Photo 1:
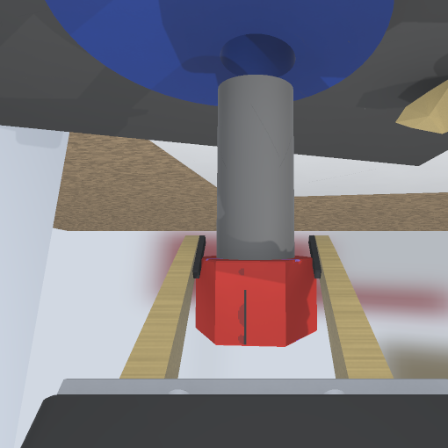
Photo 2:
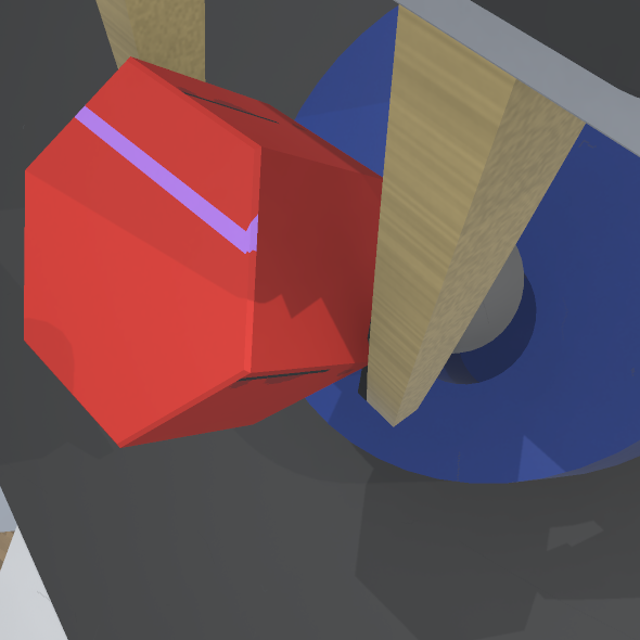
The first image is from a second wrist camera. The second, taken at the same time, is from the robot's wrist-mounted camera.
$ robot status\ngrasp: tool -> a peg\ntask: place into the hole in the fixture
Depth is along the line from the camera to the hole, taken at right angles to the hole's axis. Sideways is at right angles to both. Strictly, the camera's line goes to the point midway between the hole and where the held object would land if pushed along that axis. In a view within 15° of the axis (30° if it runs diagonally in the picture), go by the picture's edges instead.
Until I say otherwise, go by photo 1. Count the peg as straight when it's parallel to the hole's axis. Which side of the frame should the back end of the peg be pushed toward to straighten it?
Left

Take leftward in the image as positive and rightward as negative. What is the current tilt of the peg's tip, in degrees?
3°

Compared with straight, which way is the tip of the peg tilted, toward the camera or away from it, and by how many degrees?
Toward the camera, 8°

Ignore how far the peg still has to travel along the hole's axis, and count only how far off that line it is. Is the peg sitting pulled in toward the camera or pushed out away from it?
Pulled in toward the camera, 5.6 mm.
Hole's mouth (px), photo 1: [257, 59]
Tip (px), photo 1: [255, 90]
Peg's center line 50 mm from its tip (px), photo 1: [255, 220]
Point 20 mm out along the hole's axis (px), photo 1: [255, 103]
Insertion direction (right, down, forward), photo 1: [0.05, -0.97, 0.23]
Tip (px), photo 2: [453, 282]
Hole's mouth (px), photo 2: [465, 316]
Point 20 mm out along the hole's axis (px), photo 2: [431, 302]
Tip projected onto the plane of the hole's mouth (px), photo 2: [482, 296]
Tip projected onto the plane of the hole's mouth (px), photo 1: [257, 50]

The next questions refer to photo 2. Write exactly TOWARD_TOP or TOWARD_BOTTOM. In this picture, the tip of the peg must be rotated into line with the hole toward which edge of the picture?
TOWARD_BOTTOM

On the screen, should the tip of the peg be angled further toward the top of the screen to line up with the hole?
No
